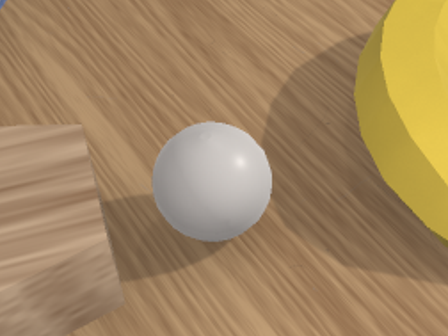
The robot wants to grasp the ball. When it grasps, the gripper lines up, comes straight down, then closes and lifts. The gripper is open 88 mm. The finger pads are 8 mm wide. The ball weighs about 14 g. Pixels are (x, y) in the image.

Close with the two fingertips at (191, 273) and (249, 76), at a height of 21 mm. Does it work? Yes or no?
Yes
